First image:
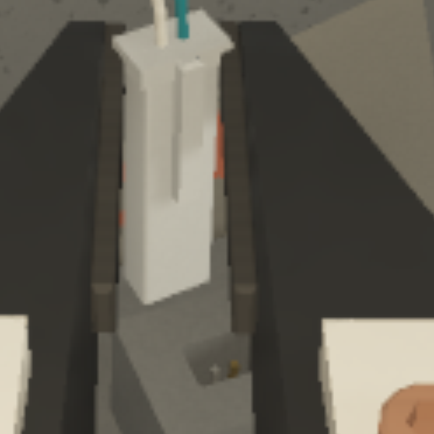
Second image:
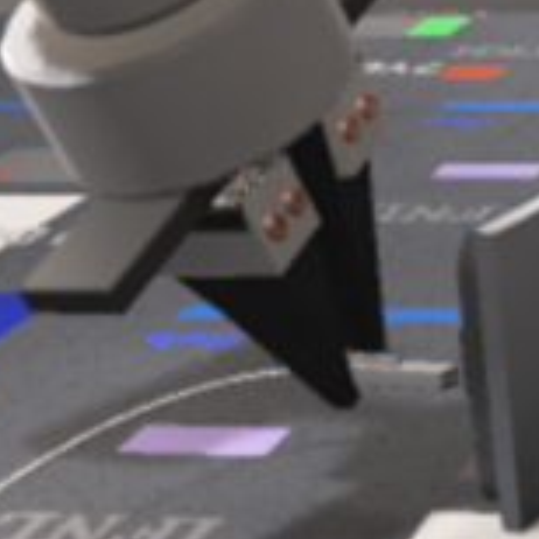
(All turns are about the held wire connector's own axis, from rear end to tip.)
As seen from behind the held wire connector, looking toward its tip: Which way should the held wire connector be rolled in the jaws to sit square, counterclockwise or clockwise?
Clockwise
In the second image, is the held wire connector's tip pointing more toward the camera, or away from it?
Toward
